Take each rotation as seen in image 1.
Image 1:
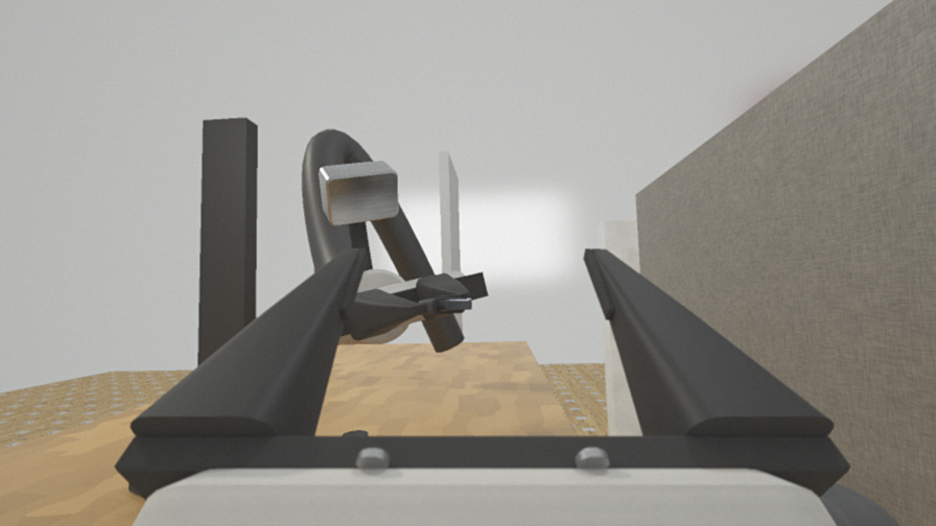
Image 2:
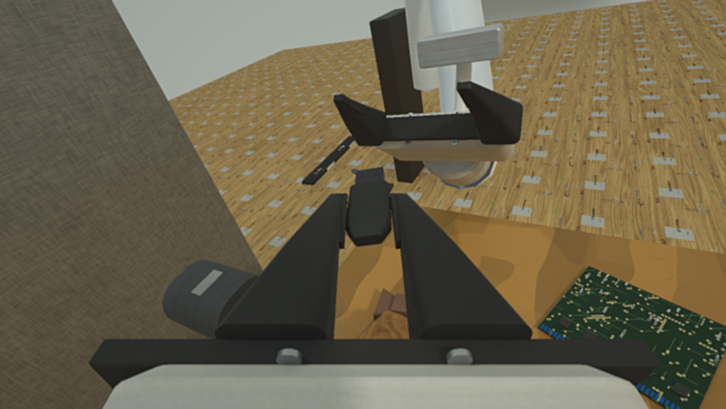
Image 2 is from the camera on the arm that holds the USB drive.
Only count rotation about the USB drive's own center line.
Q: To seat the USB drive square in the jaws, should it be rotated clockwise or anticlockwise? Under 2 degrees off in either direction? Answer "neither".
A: Anticlockwise
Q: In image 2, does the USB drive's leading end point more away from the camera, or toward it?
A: Away
